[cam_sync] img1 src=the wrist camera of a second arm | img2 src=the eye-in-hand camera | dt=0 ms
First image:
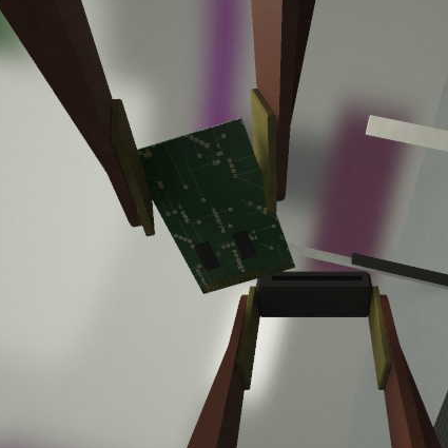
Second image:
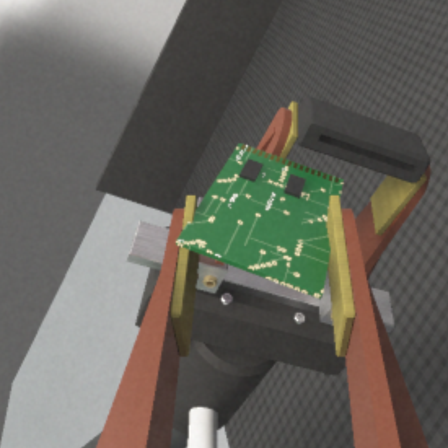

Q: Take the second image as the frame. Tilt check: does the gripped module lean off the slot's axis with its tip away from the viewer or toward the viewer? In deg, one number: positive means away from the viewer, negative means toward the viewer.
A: 11
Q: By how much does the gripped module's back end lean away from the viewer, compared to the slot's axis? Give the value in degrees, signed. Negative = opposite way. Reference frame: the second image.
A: -11
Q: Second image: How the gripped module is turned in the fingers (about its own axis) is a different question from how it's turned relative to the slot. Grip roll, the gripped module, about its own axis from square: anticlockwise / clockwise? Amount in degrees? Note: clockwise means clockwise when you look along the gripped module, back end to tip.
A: Clockwise, 15°
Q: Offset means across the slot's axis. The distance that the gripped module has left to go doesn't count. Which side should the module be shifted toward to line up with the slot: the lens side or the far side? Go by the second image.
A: the far side
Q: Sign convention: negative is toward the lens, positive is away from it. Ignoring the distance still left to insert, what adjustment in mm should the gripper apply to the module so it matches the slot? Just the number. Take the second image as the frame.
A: 7
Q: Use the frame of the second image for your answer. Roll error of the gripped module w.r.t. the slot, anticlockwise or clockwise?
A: Anticlockwise
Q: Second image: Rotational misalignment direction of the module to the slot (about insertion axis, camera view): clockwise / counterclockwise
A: counterclockwise
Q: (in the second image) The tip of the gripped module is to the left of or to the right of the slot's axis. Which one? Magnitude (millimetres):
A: Left, 26 mm
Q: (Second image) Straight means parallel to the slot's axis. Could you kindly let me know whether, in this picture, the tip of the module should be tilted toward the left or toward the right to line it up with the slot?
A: The tip should be tilted toward the left.
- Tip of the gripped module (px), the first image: (249, 280)
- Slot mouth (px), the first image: (317, 278)
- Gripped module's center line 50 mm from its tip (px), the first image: (193, 155)
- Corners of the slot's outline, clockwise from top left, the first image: (272, 275), (362, 275), (363, 280), (271, 280)
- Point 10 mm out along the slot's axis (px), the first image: (317, 258)
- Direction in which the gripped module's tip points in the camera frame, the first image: [0.26, 0.84, 0.47]
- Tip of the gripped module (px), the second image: (290, 162)
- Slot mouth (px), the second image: (369, 154)
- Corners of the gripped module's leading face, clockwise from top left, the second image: (239, 142), (343, 179), (342, 183), (238, 146)
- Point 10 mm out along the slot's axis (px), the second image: (374, 171)
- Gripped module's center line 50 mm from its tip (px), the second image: (254, 253)
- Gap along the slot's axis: 7 mm
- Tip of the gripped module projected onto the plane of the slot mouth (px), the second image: (289, 151)
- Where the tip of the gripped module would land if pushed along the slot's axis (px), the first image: (251, 293)
